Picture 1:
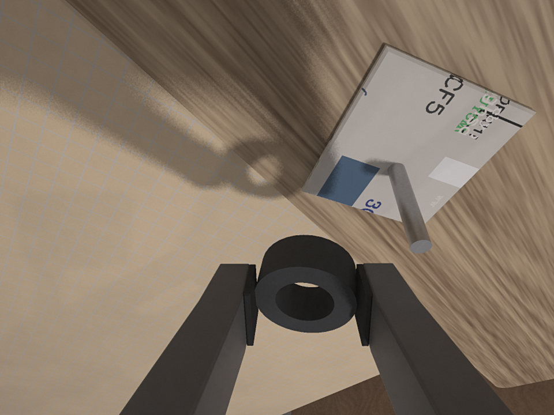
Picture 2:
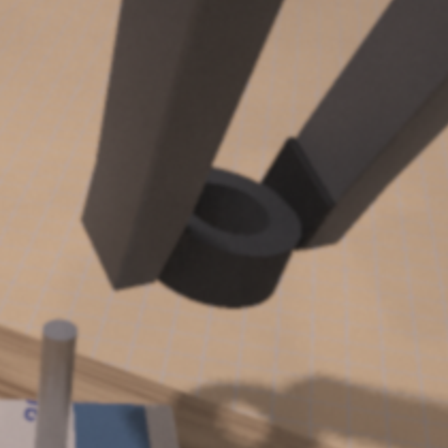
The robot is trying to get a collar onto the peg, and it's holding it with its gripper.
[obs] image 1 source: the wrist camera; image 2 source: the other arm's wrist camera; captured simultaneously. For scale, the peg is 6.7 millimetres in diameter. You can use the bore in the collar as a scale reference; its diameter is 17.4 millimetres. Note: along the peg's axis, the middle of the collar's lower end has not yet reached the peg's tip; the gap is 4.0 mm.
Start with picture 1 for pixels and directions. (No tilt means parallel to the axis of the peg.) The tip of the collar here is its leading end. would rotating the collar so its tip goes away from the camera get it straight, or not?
no
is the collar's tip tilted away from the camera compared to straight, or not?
yes
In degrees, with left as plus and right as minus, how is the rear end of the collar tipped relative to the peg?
+5°
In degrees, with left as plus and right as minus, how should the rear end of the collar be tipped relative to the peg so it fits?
-5°
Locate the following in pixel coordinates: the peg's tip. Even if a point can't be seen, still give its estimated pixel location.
(421,246)
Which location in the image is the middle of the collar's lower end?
(308,269)
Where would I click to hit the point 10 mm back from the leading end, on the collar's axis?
(305,293)
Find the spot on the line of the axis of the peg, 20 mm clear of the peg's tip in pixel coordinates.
(439,303)
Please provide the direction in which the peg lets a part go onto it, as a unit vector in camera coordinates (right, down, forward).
[0.02, -0.70, 0.71]
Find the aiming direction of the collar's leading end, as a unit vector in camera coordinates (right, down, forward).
[0.14, -0.60, 0.79]
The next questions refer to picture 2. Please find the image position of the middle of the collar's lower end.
(206,261)
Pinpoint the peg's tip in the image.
(60,329)
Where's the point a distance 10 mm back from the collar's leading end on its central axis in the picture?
(222,221)
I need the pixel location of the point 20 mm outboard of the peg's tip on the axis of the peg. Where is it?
(67,238)
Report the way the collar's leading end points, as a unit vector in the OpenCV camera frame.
[-0.23, 0.76, 0.61]
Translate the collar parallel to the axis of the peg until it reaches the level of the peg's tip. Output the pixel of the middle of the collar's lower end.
(203,277)
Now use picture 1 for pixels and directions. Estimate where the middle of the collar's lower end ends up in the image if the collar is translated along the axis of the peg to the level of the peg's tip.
(308,259)
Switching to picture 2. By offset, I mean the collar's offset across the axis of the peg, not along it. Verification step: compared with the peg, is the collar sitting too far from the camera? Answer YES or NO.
YES
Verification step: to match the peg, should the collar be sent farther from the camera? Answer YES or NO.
NO
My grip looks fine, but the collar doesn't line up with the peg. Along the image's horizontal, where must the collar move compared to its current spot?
To the left of it.
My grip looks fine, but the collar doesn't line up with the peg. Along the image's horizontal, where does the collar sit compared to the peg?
To the right of it.
